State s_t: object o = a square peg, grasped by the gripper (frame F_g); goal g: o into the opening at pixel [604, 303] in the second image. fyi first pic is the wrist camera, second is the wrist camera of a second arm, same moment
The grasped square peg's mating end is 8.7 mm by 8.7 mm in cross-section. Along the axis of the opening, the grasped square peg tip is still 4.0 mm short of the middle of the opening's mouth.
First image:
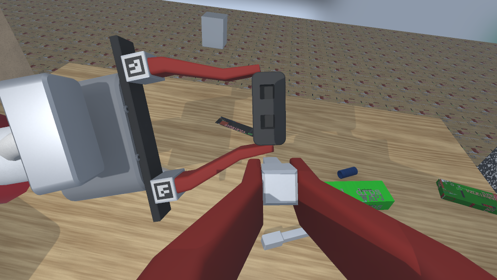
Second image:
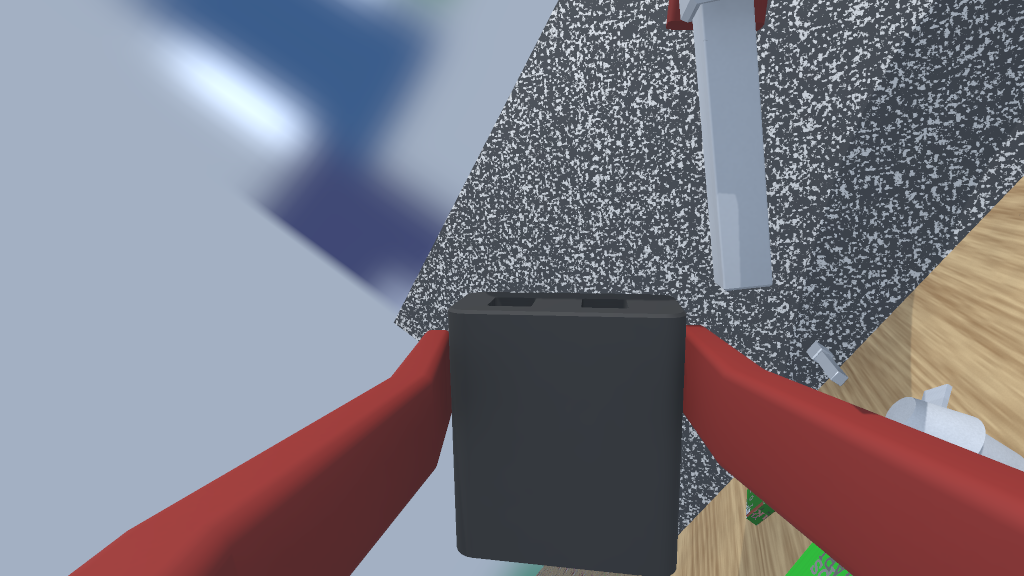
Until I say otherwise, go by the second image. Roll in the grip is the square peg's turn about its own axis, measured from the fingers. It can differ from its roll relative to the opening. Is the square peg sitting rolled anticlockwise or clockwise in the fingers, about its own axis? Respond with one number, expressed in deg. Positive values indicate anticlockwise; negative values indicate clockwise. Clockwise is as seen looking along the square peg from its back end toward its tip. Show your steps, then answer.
Across its tip, its midline runs from x=721, y=287 to x=763, y=282
Square in the fingers, that would run from x=721, y=287 to x=763, y=282
So it's rolled about 0°
Final answer: 0

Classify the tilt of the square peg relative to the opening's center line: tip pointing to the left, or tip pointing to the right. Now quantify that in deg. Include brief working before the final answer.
Tip at x=742, y=284
30 mm back along its center line: x=730, y=127
If it were straight, that would be at x=751, y=125
The difference has a component of 21.4 px to the left
At about 5.85 px/mm, that's 21.4 / 5.85 = 3.7 mm
Its back end leans asin(3.7 / 30) = 7° that way, so its tip points to the right
Final answer: 7 degrees right

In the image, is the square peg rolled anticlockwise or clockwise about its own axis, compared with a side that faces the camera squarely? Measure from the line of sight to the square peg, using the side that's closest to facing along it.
Anticlockwise
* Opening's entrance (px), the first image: x=267, y=121
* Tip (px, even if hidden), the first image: x=270, y=163
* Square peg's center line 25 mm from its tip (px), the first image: x=272, y=169
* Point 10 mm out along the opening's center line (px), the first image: x=268, y=123
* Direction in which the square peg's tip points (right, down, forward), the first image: [0.05, -0.01, 1.00]
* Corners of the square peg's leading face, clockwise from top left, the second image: x=716, y=283, x=757, y=279, x=770, y=286, x=725, y=290
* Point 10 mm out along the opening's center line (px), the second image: x=604, y=254
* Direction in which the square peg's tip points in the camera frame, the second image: [0.14, 0.98, 0.15]
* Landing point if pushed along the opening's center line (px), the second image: x=741, y=304
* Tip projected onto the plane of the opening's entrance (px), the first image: x=269, y=162

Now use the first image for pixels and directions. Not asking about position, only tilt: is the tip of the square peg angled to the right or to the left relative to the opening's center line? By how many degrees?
1 degree right

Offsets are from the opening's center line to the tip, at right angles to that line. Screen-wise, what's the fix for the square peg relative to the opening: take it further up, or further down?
Take it further up on the screen.

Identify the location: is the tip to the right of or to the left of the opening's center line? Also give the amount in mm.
1.6 mm right
